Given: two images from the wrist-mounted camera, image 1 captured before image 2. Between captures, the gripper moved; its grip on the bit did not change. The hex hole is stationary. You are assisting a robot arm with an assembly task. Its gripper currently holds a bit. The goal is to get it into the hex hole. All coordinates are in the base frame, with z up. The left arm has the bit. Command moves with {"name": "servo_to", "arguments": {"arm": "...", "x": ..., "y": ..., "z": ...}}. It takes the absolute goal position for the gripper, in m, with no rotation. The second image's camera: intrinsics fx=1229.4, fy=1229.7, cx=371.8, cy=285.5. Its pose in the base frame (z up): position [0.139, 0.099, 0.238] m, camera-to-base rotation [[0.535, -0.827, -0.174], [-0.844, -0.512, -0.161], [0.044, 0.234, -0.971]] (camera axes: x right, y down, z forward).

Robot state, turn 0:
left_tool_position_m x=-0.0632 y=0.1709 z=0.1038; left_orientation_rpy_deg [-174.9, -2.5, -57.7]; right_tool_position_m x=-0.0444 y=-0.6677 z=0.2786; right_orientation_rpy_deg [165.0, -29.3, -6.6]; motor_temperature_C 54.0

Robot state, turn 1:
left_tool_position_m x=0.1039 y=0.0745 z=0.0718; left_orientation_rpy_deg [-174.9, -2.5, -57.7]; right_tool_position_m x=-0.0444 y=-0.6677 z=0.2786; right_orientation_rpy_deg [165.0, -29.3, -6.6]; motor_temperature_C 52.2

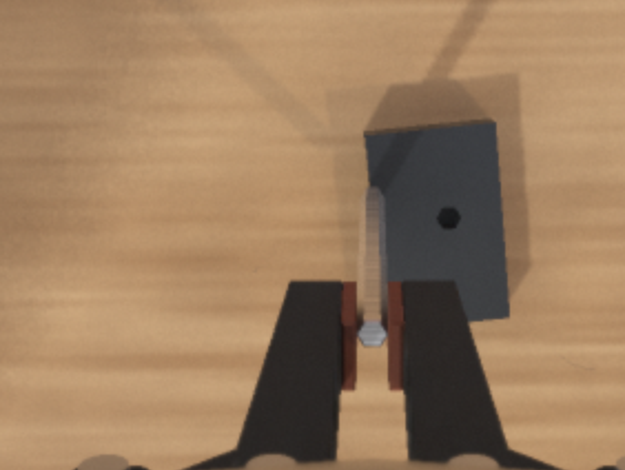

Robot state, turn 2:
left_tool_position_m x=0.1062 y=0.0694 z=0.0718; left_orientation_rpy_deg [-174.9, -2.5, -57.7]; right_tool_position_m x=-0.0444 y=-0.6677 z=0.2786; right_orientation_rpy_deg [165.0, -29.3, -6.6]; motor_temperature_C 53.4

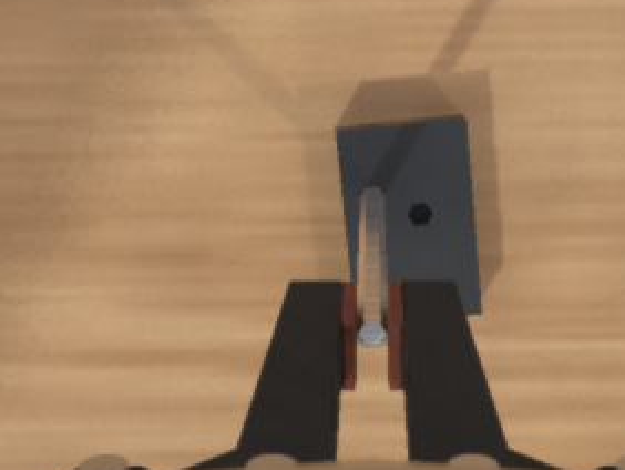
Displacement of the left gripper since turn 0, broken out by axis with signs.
x=0.1694 y=-0.1015 z=-0.0320
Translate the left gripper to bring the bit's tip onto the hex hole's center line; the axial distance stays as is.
{"name": "servo_to", "arguments": {"arm": "left", "x": 0.1081, "y": 0.0597, "z": 0.0718}}
